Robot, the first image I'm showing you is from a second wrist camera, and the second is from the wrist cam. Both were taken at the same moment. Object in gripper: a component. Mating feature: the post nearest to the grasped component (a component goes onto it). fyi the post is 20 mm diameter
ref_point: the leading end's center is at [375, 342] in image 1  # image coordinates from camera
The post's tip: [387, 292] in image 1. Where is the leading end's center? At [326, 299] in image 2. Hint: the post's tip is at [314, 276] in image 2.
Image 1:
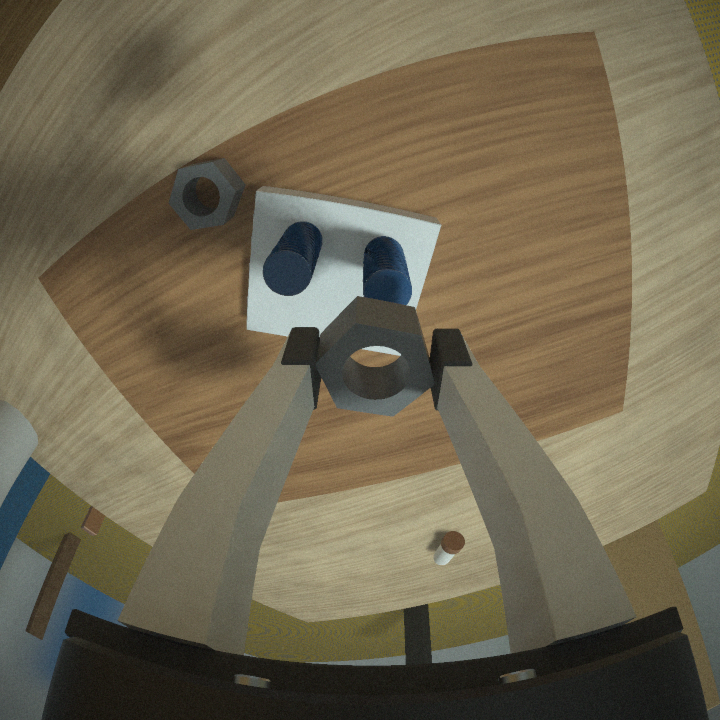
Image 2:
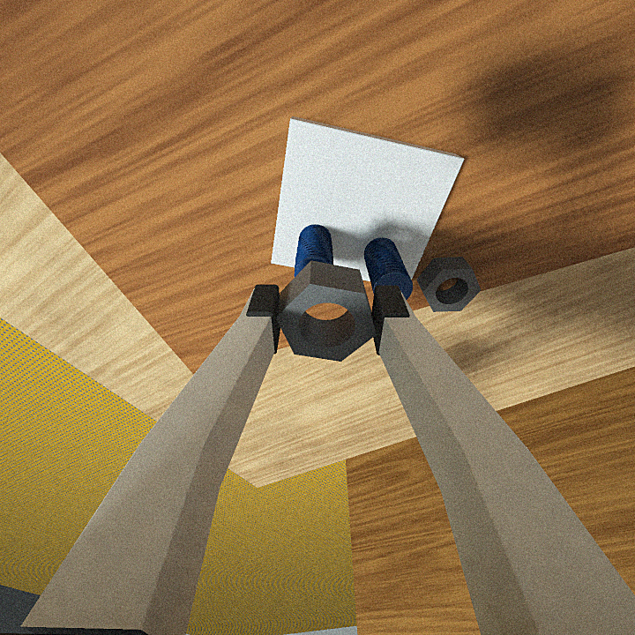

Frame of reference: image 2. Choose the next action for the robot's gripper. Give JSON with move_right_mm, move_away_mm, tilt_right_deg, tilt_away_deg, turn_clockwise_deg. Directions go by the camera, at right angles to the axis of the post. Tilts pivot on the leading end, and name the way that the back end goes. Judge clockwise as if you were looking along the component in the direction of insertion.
{"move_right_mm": -5.3, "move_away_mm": 5.0, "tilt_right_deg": 0, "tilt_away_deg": 0, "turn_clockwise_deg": 0}

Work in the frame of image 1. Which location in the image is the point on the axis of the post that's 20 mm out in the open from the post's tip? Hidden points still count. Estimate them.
[390, 317]

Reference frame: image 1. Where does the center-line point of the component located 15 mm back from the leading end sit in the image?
[376, 370]

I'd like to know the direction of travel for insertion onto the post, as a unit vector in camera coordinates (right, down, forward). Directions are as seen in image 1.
[0.02, -0.59, 0.81]

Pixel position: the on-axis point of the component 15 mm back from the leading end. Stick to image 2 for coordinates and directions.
[326, 322]

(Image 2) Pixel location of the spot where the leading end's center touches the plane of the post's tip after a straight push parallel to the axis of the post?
[325, 266]

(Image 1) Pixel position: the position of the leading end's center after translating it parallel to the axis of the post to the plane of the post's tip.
[374, 303]
